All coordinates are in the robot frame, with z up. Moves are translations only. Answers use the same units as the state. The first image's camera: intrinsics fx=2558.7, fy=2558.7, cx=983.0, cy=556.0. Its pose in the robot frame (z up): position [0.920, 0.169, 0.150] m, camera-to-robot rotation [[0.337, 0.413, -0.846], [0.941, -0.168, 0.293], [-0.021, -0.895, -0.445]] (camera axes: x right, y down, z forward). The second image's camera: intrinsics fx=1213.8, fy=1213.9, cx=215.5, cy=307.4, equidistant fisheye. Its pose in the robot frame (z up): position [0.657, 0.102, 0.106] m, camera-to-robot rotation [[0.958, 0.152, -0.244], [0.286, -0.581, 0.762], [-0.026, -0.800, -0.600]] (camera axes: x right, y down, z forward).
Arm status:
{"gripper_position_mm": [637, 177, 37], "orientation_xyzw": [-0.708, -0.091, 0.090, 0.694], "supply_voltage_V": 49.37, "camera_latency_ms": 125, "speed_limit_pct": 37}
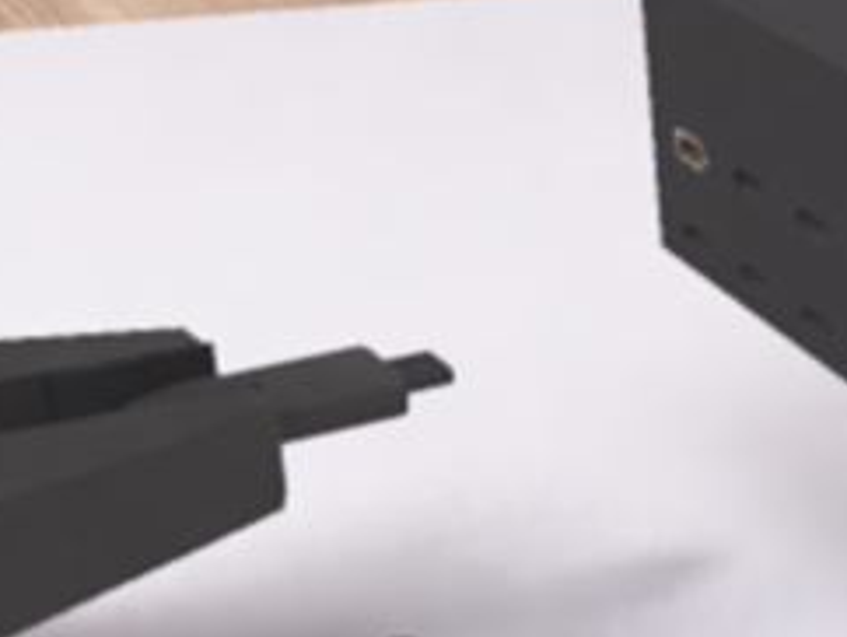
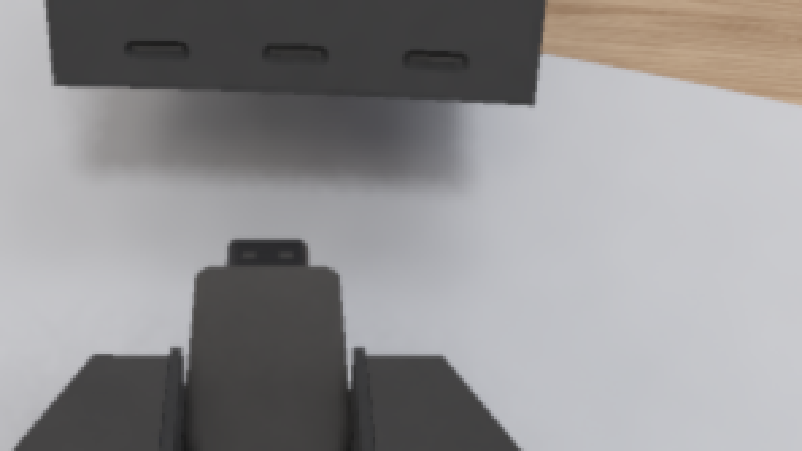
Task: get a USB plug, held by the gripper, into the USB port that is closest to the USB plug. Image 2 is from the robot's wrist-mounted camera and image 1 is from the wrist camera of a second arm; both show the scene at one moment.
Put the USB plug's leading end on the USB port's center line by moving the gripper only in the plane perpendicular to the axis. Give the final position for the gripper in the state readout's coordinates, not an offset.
[637, 177, 40]
